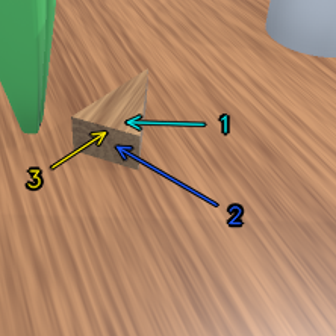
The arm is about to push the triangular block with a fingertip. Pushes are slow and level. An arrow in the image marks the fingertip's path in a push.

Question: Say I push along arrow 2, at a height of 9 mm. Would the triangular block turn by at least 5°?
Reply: Yes
